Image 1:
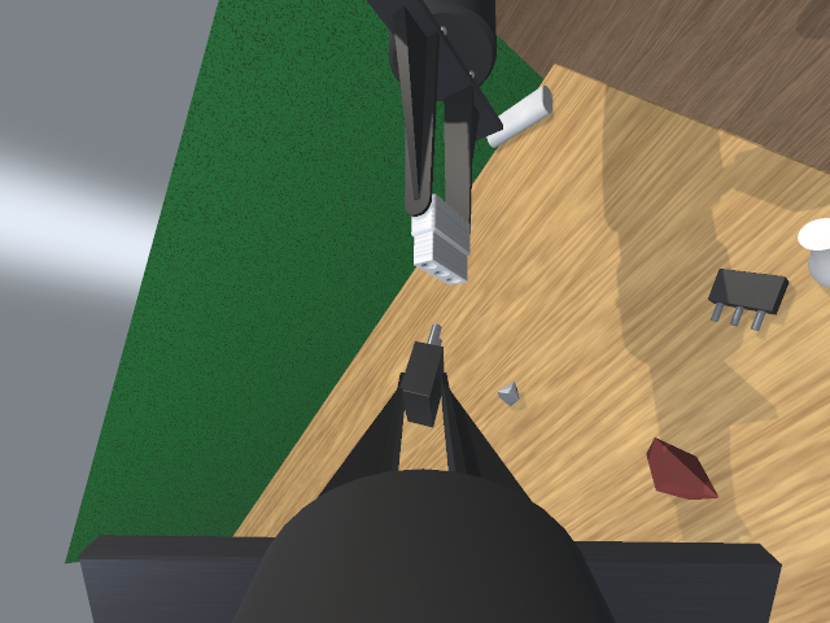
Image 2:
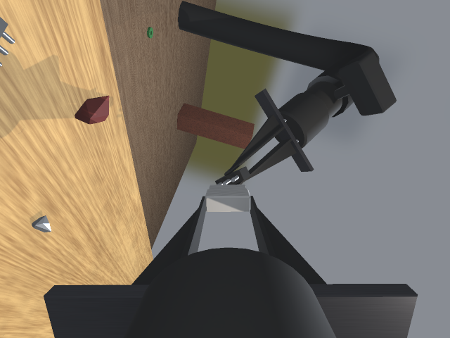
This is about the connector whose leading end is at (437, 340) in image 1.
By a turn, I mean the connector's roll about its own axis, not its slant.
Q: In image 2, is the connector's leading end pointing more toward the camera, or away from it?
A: Toward
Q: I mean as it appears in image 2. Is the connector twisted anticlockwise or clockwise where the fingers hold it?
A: Clockwise
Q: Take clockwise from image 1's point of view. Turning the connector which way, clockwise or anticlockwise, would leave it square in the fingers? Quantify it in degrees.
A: 4° clockwise
